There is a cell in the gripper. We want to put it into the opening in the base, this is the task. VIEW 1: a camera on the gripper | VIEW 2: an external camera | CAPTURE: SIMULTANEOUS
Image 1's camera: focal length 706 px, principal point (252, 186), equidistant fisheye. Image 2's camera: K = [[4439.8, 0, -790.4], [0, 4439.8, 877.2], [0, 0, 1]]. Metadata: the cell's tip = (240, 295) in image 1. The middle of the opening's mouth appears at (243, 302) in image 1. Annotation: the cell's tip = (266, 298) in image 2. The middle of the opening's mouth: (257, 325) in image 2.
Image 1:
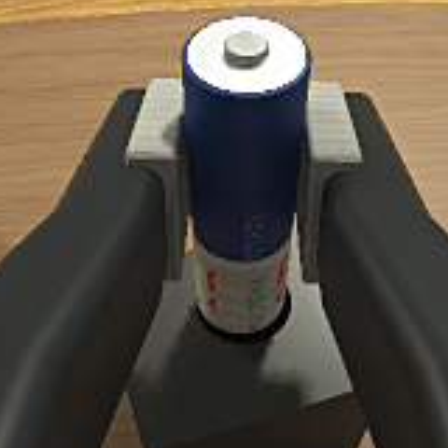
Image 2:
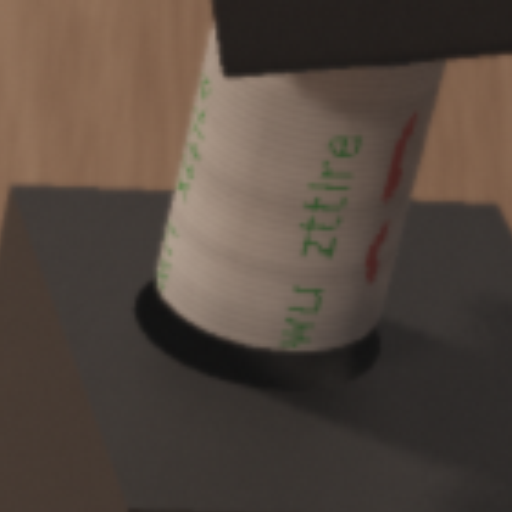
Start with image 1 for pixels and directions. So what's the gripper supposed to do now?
It's lined up and straight, so slide it straight in.
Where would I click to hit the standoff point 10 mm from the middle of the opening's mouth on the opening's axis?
(244, 269)
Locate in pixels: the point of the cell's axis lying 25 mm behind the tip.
(242, 198)
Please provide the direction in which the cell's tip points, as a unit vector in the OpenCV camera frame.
[-0.03, 0.65, 0.76]
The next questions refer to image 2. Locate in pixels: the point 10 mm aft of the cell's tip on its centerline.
(300, 159)
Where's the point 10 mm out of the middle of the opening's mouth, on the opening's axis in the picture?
(290, 189)
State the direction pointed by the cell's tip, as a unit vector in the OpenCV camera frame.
[-0.07, 0.79, 0.61]
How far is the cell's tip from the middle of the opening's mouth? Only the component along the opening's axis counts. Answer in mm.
2.4 mm
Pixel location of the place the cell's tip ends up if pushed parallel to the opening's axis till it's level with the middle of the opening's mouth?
(259, 330)
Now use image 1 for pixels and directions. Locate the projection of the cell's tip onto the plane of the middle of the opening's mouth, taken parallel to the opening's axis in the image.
(240, 303)
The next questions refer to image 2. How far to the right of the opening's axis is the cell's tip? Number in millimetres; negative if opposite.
0.2
